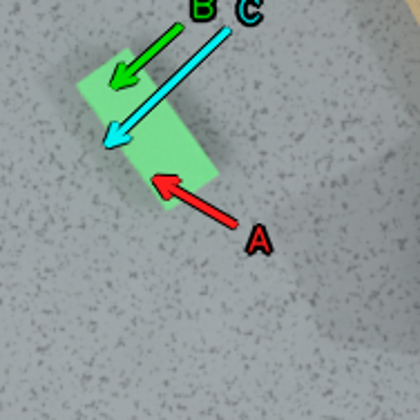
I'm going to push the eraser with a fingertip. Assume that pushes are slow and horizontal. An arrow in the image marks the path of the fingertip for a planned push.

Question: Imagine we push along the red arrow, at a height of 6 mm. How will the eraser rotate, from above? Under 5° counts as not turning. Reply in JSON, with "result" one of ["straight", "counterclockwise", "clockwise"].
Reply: {"result": "clockwise"}
